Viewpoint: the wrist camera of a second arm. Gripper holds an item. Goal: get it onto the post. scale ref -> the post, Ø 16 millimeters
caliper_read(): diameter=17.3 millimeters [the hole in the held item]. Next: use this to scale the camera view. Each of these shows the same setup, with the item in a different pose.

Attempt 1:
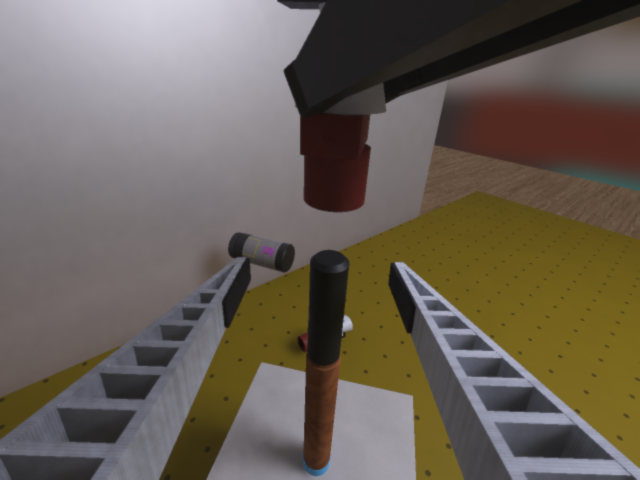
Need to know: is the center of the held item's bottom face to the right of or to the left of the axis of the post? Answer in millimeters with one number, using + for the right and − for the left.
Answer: 0

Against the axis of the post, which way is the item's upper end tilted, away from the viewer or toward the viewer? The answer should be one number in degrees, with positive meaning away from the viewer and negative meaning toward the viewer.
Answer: 0.0

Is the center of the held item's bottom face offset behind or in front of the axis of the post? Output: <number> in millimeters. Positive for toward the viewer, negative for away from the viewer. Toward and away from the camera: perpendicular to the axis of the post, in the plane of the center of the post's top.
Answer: 0

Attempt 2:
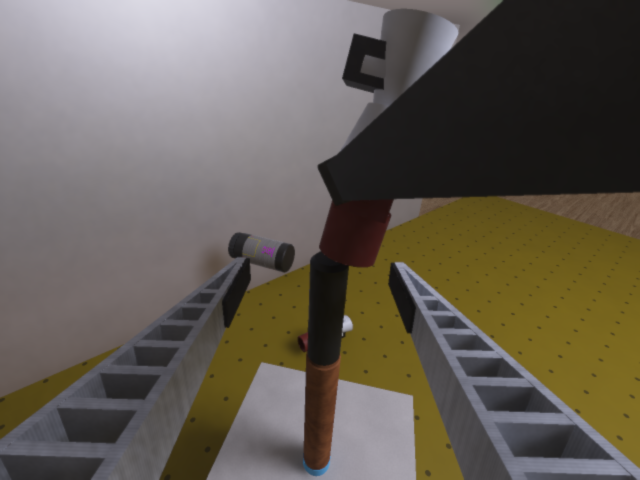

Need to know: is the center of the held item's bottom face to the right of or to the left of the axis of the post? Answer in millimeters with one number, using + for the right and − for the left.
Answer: 6

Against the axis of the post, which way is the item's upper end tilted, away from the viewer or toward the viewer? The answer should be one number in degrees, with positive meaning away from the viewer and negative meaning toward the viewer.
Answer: 10.7

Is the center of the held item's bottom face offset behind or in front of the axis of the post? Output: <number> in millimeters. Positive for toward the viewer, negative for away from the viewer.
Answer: 4
